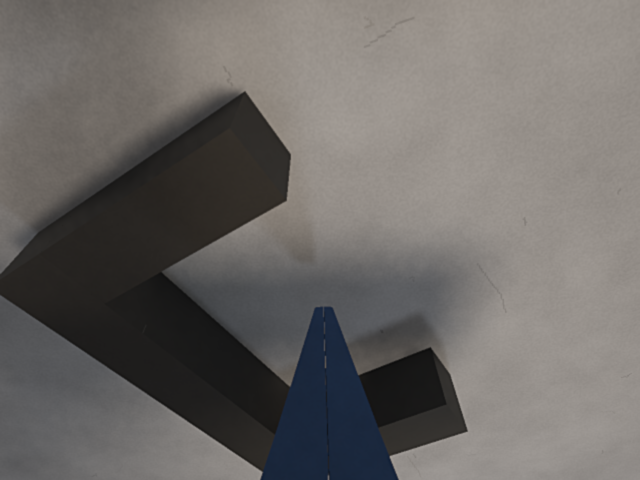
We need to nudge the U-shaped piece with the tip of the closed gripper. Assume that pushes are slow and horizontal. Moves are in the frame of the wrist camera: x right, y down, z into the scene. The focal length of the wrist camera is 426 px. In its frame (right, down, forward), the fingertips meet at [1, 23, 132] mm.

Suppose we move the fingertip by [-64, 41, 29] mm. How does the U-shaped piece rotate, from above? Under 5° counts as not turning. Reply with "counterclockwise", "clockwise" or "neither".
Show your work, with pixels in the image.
The push goes from [323, 313] to [153, 408].
In the image, it goes mostly left.
The center of mass is at [245, 352]. Projected to the push's height, it's at [244, 356].
The push's line passes through the center of mass.
Pushing left, through the center of mass, slides it with almost no turn.
Answer: neither
